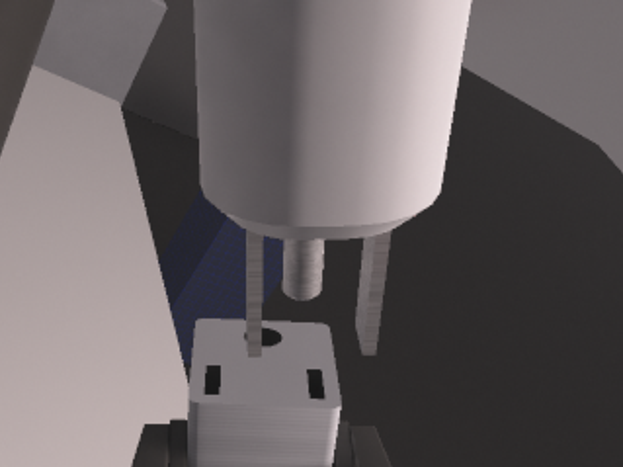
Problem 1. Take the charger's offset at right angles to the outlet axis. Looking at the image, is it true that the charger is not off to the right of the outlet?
No

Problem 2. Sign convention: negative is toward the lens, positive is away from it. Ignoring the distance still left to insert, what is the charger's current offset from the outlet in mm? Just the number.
-3

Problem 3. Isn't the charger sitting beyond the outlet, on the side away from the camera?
No

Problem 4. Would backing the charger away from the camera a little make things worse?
No

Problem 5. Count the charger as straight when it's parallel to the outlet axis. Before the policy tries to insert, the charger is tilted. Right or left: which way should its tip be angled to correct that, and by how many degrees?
Left, 3 degrees

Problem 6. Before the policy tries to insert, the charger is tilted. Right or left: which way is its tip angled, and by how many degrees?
Right, 3 degrees

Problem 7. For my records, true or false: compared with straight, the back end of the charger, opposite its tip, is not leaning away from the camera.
True
